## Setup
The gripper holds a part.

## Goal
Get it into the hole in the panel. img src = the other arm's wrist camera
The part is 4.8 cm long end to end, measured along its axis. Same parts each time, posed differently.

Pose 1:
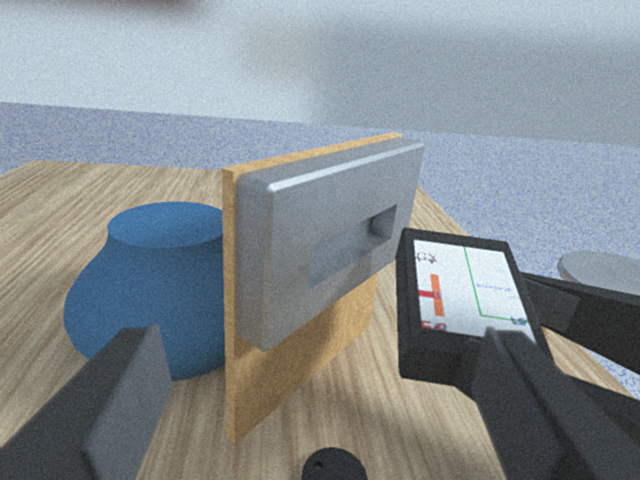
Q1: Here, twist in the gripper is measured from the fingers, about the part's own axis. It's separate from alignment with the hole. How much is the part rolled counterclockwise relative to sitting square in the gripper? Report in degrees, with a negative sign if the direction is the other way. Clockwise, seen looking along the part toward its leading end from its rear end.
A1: 11.8

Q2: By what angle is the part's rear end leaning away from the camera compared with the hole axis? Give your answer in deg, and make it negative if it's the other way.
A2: 27.9

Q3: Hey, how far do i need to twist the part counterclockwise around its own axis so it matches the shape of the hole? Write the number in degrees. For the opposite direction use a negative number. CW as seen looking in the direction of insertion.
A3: -12.1

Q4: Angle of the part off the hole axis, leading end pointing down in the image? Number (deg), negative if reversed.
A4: 14.2

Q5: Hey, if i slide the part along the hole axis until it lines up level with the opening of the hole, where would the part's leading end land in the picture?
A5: (345,268)

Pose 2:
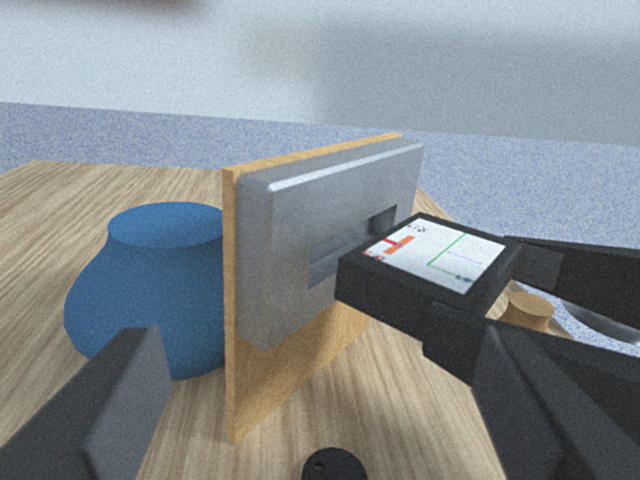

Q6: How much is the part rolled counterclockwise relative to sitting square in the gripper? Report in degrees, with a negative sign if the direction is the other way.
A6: 0.0

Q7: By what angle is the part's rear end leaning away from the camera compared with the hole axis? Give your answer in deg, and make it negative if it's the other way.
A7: -0.2

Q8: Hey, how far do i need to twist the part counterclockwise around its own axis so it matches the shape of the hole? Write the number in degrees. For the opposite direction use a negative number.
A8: 0.0

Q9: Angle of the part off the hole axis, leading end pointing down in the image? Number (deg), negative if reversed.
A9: -0.1

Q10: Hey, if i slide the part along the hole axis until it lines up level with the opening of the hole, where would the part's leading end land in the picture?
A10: (358,240)

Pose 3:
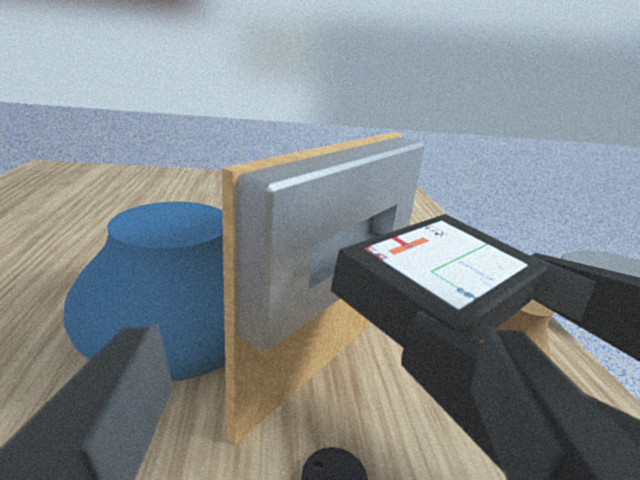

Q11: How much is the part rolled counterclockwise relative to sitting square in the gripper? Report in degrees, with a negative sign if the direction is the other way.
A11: -0.8

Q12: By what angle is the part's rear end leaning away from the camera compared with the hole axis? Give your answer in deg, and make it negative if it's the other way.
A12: -6.9

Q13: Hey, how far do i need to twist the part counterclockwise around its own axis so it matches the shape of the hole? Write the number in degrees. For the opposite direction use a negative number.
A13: 0.0

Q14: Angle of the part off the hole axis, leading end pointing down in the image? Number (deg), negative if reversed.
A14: -9.7

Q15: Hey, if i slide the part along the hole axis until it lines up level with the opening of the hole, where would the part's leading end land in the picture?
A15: (355,233)

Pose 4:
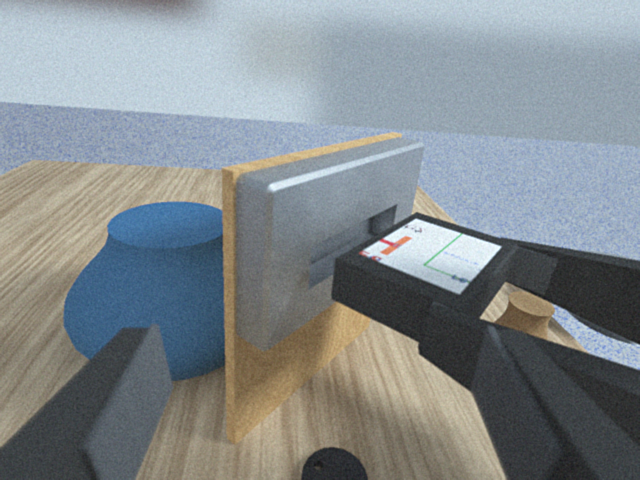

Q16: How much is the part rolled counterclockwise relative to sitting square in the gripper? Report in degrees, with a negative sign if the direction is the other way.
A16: 1.1

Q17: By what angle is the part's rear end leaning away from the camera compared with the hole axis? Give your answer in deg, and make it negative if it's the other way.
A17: 0.0

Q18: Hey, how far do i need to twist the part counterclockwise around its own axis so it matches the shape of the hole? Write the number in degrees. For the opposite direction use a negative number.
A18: 0.0

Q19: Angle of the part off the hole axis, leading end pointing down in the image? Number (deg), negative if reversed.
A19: -0.1

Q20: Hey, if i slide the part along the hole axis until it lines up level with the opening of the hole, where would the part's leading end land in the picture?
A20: (358,242)

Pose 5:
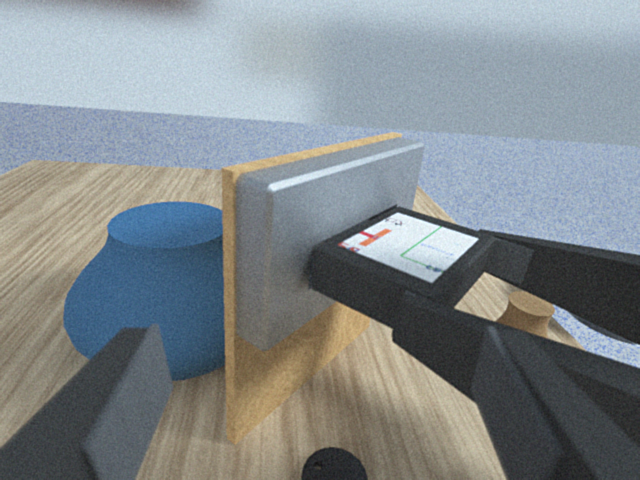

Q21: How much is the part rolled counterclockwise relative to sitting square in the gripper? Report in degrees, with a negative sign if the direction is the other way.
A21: 0.0

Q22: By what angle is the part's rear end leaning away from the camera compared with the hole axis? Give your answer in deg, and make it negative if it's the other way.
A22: 0.0

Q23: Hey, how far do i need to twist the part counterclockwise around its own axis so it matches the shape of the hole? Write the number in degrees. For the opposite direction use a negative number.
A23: 0.0

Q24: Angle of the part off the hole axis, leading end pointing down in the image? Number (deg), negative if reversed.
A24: 0.0

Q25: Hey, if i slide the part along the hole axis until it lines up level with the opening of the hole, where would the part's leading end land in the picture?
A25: (358,241)

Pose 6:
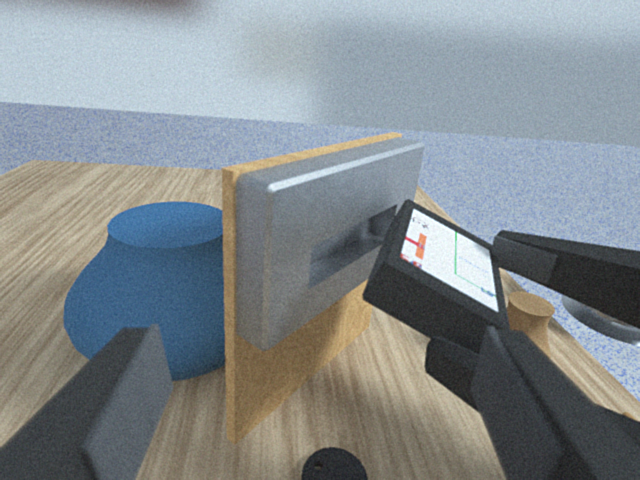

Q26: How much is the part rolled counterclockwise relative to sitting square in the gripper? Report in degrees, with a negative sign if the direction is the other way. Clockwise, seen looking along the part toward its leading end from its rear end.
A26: -24.3

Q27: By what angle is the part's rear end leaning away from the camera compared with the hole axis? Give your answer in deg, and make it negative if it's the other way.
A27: 27.0

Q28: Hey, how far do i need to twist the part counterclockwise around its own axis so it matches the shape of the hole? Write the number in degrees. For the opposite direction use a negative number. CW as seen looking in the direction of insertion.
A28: 2.3

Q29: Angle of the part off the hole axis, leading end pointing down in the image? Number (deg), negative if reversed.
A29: -8.7

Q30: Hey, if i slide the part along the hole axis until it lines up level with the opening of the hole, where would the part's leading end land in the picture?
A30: (358,230)

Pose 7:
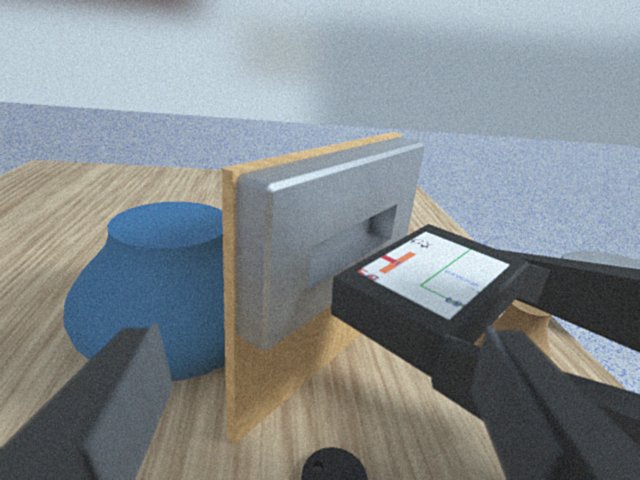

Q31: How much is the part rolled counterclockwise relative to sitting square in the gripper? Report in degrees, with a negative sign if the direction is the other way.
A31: 3.8

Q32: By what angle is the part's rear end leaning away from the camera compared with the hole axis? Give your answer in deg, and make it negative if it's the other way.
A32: -5.8

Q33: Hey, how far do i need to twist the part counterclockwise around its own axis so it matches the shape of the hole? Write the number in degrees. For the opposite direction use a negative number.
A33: -3.8

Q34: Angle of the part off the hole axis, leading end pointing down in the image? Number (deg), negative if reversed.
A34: -3.2

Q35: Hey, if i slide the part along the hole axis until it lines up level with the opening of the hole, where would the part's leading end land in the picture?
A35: (357,253)

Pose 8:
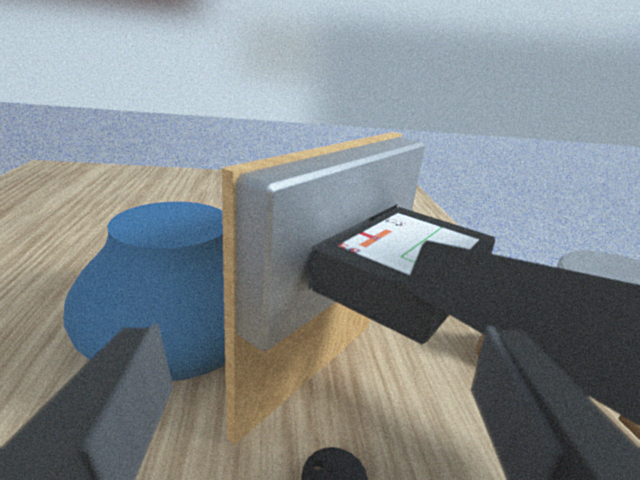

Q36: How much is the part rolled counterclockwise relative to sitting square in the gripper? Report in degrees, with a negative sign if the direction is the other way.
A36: 29.2

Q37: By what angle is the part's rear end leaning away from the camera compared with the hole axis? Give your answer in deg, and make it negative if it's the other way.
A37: 0.1

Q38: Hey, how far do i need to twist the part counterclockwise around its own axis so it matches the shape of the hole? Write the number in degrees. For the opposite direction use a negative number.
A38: 0.0

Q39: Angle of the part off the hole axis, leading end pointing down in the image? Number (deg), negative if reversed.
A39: -0.1

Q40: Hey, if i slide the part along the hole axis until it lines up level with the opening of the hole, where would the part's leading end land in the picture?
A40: (357,242)
